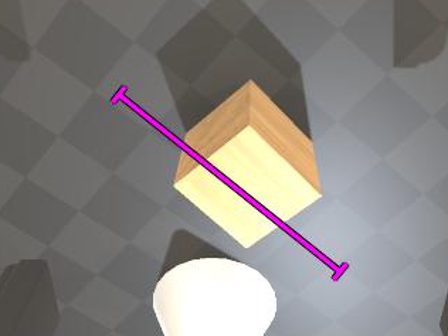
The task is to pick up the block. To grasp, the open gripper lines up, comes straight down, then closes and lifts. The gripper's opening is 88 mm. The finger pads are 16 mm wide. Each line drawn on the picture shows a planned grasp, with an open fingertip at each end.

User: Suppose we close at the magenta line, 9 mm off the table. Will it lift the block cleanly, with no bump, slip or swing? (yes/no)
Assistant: yes
